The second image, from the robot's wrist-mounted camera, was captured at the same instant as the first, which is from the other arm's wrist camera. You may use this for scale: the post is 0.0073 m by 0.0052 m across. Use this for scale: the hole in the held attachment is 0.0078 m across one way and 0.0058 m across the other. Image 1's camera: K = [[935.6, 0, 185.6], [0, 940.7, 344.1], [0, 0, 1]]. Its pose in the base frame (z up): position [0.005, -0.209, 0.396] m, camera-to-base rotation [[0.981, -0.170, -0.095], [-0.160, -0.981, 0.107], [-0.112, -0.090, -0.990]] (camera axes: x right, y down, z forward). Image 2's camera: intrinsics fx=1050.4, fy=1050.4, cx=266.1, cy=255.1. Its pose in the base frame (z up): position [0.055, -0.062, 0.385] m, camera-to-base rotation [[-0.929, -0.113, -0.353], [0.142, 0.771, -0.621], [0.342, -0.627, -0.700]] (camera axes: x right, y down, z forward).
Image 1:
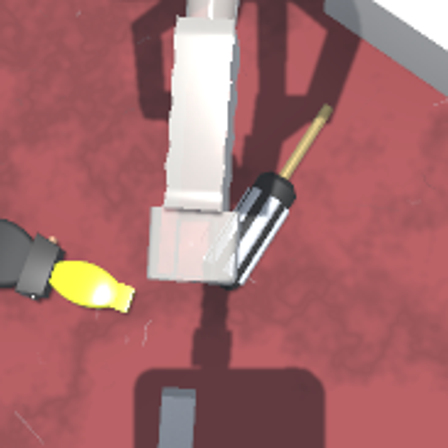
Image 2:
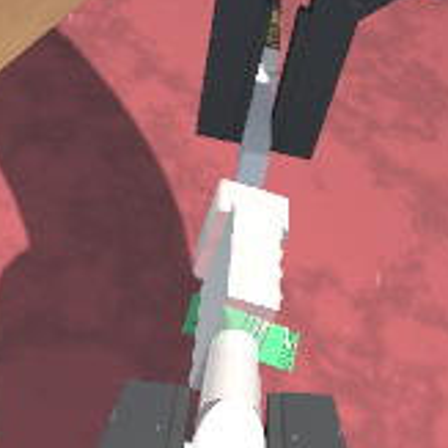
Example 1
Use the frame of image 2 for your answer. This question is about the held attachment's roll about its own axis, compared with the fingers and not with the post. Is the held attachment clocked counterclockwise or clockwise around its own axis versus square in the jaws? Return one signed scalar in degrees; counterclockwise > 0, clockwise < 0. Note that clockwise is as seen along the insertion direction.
-15
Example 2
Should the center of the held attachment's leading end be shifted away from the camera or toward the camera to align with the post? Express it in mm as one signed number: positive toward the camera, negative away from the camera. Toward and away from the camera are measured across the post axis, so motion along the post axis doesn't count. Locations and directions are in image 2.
0.5
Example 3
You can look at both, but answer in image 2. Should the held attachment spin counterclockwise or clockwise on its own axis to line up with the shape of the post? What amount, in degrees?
Counterclockwise, 5°
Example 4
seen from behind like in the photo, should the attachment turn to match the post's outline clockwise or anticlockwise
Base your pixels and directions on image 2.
anticlockwise
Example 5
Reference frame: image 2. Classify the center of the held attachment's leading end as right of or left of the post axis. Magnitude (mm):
Left, 1.2 mm
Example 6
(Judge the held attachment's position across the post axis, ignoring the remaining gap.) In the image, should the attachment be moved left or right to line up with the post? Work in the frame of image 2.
Right
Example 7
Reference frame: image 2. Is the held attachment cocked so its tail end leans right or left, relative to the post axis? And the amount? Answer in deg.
0°
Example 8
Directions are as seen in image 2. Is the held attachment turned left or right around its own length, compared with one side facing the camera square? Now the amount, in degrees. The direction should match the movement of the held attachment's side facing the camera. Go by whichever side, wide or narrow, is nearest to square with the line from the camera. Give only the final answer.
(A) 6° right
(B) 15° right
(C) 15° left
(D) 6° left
B
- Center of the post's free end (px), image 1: (179, 392)
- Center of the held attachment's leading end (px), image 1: (193, 279)
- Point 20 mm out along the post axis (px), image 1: (187, 262)
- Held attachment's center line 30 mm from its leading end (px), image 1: (207, 76)
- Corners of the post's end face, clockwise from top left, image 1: (162, 387), (195, 389), (195, 398), (161, 396)
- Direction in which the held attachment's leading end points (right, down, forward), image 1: [-0.07, 0.99, 0.14]
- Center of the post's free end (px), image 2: (252, 170)
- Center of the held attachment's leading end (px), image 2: (242, 220)
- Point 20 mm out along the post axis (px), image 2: (248, 226)
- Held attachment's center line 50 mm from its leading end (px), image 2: (228, 412)
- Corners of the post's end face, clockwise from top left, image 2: (243, 151), (270, 157), (261, 188), (235, 183)
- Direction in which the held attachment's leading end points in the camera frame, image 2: [0.02, -0.56, 0.83]
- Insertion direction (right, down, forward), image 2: [0.02, -0.56, 0.83]
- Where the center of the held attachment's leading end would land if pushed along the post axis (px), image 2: (246, 172)
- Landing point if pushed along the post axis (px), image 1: (185, 392)
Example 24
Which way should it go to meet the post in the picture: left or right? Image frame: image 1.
Left
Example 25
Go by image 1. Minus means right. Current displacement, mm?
-1.1 mm
